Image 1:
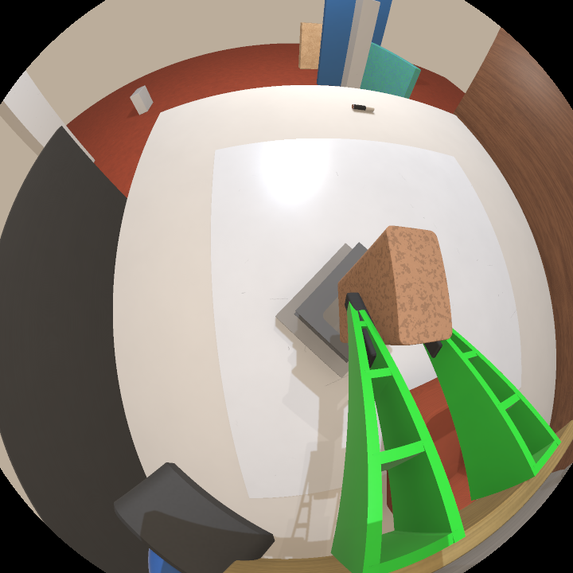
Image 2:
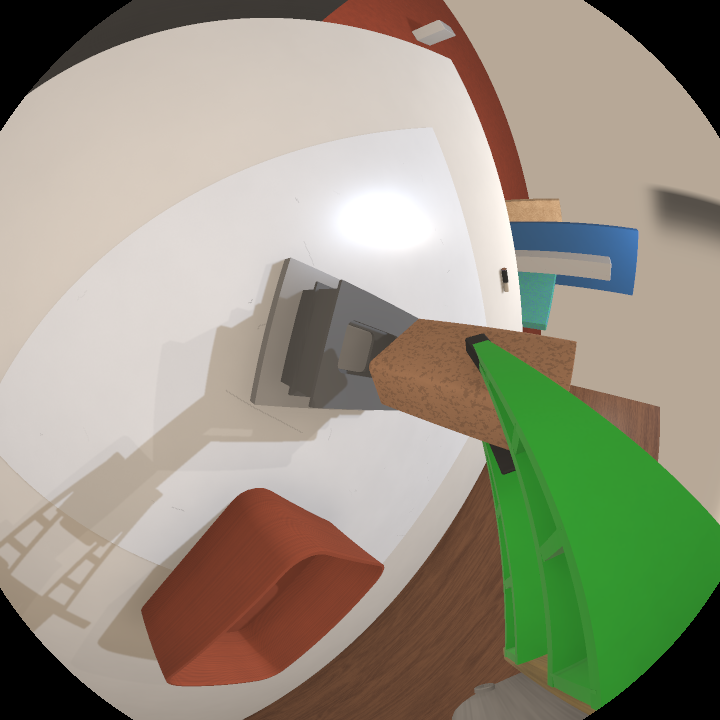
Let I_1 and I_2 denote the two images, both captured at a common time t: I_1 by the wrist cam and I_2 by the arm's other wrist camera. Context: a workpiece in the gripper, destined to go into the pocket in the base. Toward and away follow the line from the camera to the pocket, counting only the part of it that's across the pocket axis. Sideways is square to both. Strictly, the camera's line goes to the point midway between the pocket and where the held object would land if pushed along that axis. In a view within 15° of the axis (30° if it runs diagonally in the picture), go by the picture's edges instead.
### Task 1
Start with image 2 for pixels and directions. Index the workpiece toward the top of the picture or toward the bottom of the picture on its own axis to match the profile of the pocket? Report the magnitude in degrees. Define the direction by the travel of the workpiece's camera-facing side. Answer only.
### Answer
43.9° up
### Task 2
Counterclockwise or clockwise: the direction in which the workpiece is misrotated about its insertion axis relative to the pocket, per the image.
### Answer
counterclockwise
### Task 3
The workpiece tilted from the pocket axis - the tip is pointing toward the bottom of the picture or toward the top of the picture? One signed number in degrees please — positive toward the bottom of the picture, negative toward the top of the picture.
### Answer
0.0
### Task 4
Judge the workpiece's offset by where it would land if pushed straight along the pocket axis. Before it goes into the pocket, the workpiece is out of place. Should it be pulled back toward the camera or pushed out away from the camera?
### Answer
Pushed out
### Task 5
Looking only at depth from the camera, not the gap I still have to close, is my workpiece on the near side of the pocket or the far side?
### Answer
It's on the near side.
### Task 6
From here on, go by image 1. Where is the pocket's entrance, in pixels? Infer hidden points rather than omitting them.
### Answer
(351, 307)
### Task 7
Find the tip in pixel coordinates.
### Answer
(356, 310)
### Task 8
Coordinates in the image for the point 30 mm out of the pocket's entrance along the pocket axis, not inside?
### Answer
(366, 299)
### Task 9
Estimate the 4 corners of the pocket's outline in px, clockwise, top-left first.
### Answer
(355, 275), (379, 298), (346, 340), (320, 315)
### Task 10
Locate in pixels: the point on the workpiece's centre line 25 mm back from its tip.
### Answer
(372, 304)
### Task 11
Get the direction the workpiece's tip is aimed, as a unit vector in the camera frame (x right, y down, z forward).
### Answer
[0.00, 0.24, 0.97]
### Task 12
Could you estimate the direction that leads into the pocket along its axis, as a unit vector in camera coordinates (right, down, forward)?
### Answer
[0.00, 0.24, 0.97]
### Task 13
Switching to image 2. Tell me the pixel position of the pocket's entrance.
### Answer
(371, 353)
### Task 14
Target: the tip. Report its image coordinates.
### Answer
(402, 359)
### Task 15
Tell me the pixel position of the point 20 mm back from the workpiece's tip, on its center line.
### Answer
(442, 369)
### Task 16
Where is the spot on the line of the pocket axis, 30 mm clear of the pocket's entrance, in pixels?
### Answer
(419, 364)
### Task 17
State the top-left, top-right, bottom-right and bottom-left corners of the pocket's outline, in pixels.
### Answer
(349, 318), (400, 337), (389, 381), (335, 372)
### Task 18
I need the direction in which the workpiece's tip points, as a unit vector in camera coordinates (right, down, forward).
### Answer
[-0.68, -0.18, 0.71]
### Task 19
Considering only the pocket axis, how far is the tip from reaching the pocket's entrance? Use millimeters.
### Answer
26.6 mm
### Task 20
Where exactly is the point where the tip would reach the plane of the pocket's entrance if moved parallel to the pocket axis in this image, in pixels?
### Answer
(360, 350)
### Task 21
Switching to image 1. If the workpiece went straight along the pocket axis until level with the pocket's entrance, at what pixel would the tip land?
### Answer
(344, 315)
